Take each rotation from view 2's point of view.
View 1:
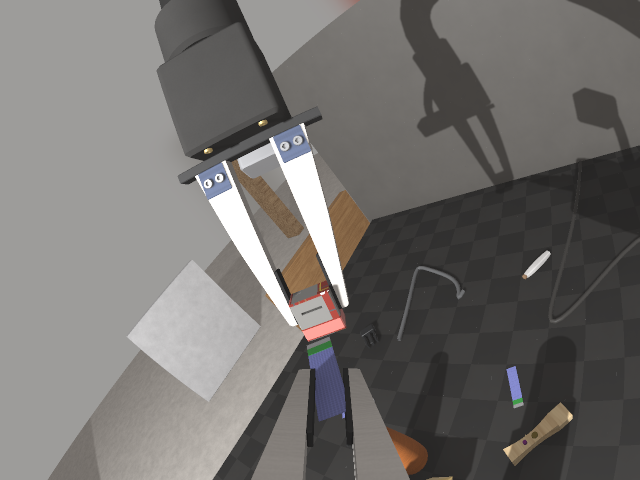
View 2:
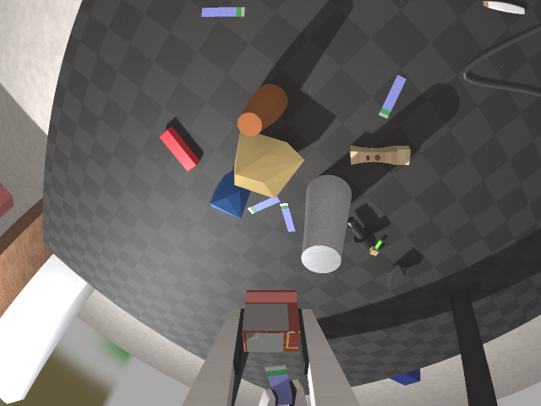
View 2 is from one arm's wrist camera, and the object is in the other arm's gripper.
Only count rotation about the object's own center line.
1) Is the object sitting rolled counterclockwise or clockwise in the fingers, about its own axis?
clockwise
